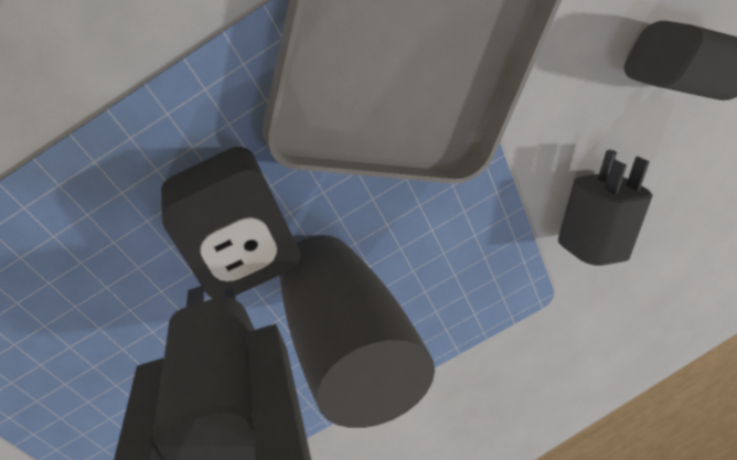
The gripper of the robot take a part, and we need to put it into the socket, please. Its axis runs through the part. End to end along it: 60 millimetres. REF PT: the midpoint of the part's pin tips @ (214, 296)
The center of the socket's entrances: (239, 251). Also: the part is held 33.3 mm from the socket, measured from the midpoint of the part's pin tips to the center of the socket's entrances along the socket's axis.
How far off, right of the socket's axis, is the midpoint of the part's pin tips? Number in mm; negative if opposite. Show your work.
Leading end at (214, 296), socket at (239, 251)
Gap along the axis ≈ 33.3 mm
Pushed straight in, it lands at (205, 244)
Its miss has a component of 31.4 px left
Scale that way ≈ 2.22 px/mm
Offset = 31.4 / 2.22 = 14.1 mm
=> -14.1
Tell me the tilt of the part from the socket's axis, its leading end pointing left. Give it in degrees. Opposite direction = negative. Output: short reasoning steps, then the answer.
Leading end at (214, 296)
50 mm back along its center line: (212, 418)
If it were straight, that would be at (237, 420)
The difference has a component of 23.2 px left
At about 3.58 px/mm, that's 23.2 / 3.58 = 6.5 mm
Its back end leans asin(6.5 / 50) = 7° that way, so its leading end points right
=> -7
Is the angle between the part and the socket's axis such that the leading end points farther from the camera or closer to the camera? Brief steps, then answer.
If it were straight, the part would be seen about 43° from end-on
It's seen about 40° from end-on
Its back end leans 43 - 40 = 3° closer to the camera, so its leading end points farther from the camera
=> Farther
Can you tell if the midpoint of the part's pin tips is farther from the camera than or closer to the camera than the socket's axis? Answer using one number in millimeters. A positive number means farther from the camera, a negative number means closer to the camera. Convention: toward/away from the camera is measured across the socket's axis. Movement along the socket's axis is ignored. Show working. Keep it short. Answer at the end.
Leading end at (214, 296), socket at (239, 251)
Gap along the axis ≈ 33.3 mm
Pushed straight in, it lands at (205, 244)
Its miss has a component of 14.5 px closer to the camera
Scale that way ≈ 1.8 px/mm
Offset = 14.5 / 1.8 = 8.1 mm
=> -8.1
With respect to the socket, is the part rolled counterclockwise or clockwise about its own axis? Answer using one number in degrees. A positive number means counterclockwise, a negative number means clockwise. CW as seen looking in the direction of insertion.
-4
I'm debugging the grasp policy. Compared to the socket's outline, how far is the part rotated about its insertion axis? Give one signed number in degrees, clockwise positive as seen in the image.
4°
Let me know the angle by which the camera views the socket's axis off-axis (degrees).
38 degrees
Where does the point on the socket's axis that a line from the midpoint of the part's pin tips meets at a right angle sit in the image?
(254, 303)
